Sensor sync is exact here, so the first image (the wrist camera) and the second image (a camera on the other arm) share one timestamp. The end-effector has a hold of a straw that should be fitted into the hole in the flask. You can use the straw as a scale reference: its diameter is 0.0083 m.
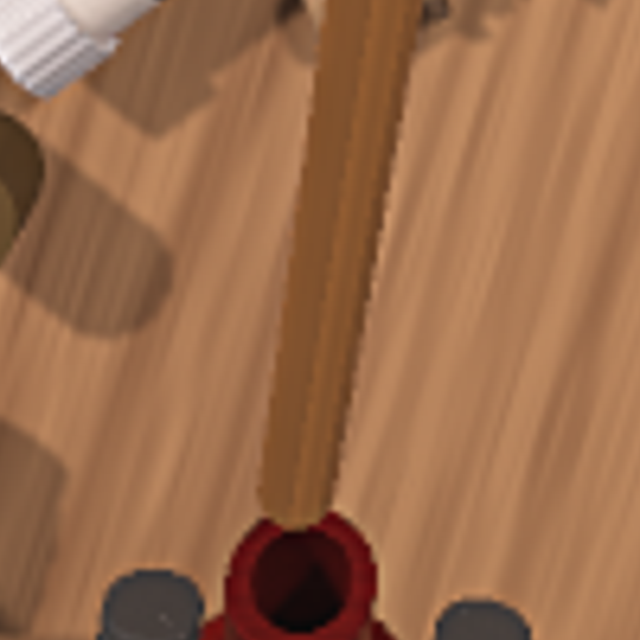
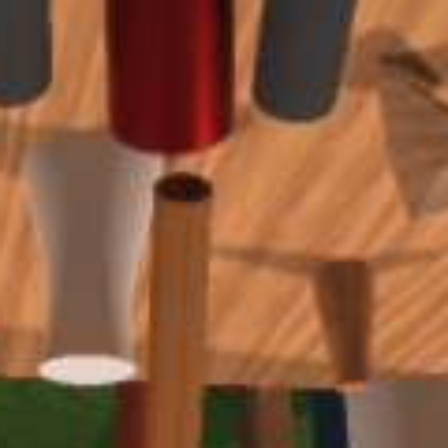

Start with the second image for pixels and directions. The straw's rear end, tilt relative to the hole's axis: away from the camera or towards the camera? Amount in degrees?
0 degrees
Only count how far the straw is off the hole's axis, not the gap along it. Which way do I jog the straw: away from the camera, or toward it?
toward
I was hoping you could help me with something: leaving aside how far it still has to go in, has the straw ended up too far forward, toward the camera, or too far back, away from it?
back
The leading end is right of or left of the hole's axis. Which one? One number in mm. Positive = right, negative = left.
1.5
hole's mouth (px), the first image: (301, 579)
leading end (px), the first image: (296, 489)
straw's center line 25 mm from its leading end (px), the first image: (317, 359)
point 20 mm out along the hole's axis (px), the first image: (310, 483)
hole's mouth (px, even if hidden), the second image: (171, 125)
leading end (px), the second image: (183, 187)
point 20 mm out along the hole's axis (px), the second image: (172, 254)
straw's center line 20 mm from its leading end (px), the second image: (178, 308)
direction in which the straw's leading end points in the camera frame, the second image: [0.04, -0.93, -0.36]
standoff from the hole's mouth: 11.7 mm
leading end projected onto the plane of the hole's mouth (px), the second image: (182, 112)
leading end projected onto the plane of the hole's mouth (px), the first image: (291, 545)
